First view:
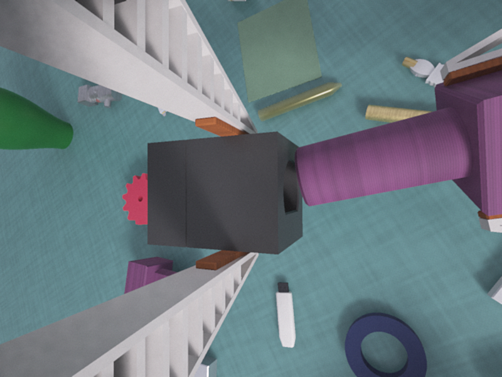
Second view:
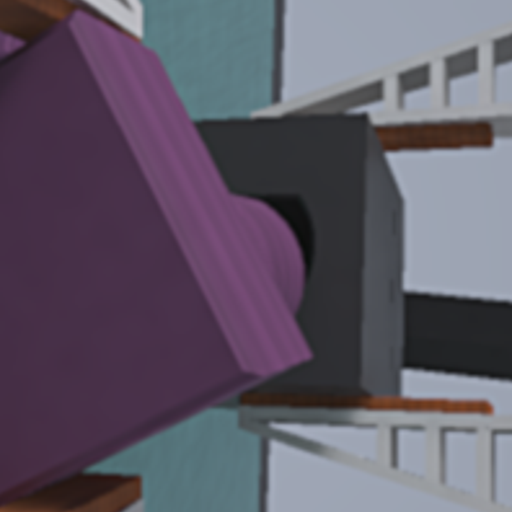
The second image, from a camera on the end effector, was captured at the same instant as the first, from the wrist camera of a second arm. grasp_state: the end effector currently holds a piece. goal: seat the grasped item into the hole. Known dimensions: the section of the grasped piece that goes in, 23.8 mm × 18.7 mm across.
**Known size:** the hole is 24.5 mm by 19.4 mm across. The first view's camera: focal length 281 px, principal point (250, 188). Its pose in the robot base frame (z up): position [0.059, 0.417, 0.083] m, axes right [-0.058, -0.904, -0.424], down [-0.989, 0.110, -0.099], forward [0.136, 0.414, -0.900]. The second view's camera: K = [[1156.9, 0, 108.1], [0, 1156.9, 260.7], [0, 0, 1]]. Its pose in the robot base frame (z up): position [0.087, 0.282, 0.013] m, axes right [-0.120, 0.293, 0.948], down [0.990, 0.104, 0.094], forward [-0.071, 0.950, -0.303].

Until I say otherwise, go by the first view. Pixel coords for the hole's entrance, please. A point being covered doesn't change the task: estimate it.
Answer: (292, 192)
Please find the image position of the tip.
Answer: (303, 178)
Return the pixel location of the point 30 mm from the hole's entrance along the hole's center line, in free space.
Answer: (377, 192)
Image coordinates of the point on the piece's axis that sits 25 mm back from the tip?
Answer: (373, 163)
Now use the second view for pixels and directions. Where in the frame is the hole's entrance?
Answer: (227, 247)
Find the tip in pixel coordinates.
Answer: (221, 276)
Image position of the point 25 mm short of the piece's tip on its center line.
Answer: (167, 278)
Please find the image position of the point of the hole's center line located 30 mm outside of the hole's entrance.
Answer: (167, 194)
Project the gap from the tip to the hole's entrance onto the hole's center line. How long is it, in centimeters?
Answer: 0.43 cm
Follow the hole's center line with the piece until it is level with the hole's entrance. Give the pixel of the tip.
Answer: (229, 282)
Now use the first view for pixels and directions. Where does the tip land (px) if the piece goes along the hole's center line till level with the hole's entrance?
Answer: (291, 179)
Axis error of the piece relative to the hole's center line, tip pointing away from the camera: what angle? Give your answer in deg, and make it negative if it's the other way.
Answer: -1
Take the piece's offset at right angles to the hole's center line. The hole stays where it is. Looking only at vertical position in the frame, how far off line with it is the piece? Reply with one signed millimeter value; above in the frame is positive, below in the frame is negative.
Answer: +5.2 mm
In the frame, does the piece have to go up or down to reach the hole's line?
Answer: It has to go down in the frame.
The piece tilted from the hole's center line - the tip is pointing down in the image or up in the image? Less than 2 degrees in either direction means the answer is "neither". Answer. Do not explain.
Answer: down
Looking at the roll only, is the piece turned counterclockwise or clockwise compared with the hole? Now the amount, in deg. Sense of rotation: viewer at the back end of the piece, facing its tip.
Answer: 27 degrees counterclockwise
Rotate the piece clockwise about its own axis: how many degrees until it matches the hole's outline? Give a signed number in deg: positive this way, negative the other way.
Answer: 27
